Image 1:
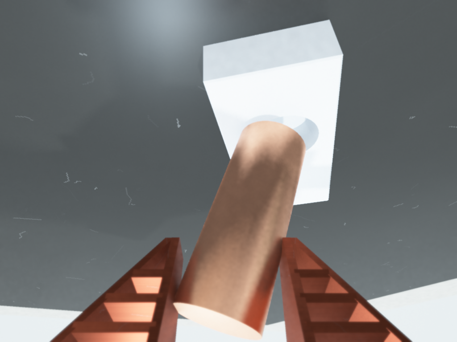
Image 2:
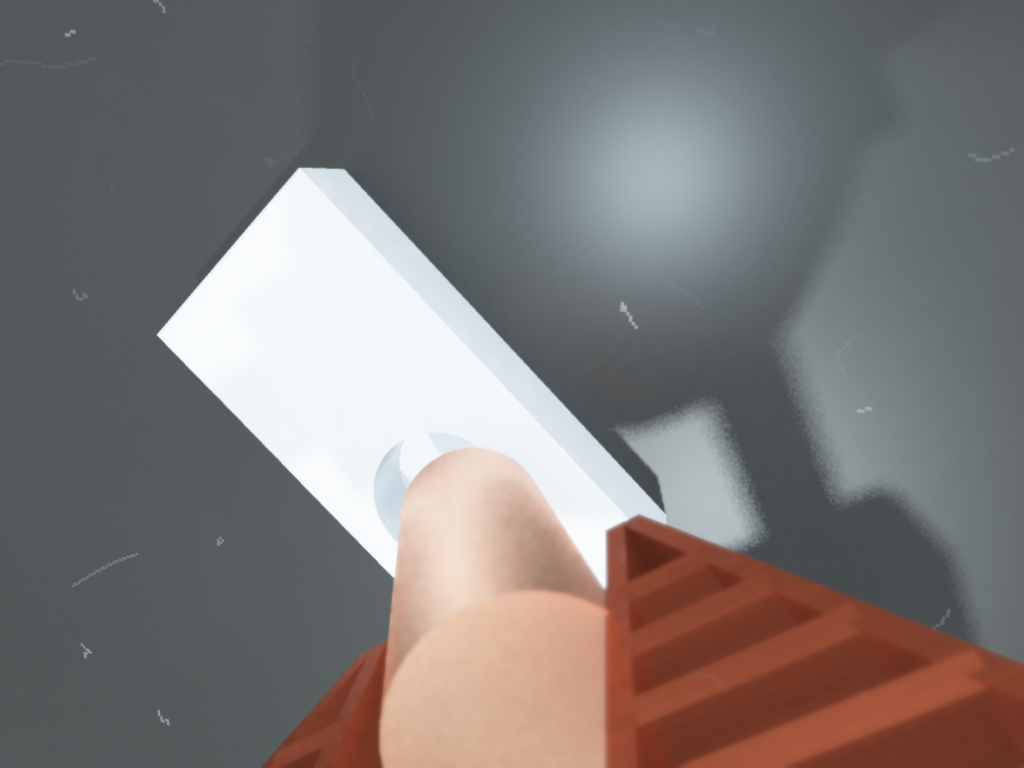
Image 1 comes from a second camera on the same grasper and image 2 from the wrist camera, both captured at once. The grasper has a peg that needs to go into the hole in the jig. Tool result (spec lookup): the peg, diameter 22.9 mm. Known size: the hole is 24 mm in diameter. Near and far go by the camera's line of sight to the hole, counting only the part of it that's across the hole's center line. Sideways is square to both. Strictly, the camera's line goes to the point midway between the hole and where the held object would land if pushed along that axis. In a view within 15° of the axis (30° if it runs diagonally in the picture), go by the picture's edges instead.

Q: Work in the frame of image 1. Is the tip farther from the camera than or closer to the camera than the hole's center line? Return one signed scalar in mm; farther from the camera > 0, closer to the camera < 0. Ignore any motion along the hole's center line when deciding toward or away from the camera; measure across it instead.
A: -5
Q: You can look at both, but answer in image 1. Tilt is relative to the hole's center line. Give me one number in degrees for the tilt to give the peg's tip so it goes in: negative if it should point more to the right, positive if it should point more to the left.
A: +20°
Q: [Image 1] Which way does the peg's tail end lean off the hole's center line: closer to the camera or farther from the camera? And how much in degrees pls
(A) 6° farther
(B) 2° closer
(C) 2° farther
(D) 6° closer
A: D
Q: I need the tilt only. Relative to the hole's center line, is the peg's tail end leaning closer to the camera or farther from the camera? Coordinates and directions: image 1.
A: closer
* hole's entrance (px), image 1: (285, 138)
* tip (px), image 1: (272, 145)
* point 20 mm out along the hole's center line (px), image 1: (294, 186)
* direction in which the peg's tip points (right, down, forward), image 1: [0.30, -0.77, 0.56]
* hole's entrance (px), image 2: (440, 499)
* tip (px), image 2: (472, 518)
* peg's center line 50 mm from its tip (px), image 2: (512, 677)
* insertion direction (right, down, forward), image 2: [0.18, -0.26, 0.95]
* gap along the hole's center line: 6 mm
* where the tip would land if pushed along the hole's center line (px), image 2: (481, 502)
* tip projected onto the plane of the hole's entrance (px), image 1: (270, 132)
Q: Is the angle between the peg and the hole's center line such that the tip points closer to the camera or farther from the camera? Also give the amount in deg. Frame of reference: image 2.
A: farther, 18°
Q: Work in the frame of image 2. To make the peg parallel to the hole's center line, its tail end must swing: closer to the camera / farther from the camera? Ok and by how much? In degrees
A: farther, 18°
